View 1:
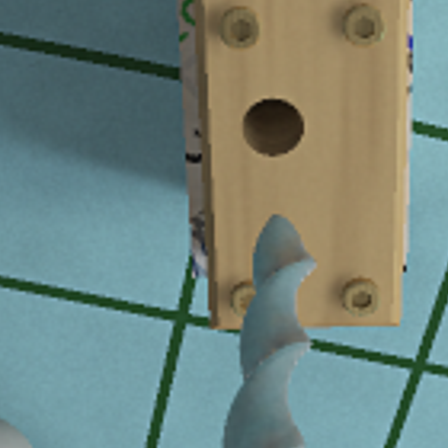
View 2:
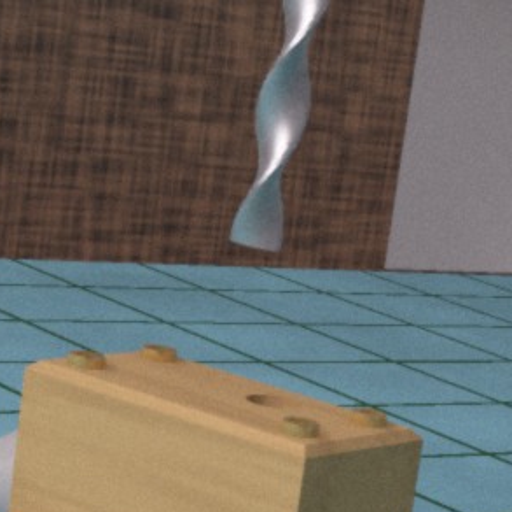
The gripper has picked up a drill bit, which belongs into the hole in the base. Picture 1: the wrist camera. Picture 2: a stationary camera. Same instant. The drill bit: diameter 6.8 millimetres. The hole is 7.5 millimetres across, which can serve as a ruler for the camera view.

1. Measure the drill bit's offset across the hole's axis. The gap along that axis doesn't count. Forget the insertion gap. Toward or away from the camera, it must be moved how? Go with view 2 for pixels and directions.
Toward the camera
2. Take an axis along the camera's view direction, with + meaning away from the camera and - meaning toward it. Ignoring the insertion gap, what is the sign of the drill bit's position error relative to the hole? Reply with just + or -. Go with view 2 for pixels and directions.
+
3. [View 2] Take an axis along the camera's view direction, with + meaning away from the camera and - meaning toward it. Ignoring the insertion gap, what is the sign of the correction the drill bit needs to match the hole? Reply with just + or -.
-
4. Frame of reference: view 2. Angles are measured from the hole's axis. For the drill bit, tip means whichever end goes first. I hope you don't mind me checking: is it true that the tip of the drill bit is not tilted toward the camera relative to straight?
No
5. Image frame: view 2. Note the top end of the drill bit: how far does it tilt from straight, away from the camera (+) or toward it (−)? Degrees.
2°
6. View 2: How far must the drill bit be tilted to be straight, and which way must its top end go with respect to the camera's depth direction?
2 degrees, top end toward the camera
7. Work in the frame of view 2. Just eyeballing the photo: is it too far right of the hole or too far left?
It's too far left.
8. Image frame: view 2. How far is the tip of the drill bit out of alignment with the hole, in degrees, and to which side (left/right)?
4 degrees, left
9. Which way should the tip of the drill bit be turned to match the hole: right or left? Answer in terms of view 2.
Right
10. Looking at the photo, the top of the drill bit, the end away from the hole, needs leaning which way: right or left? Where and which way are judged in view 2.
left
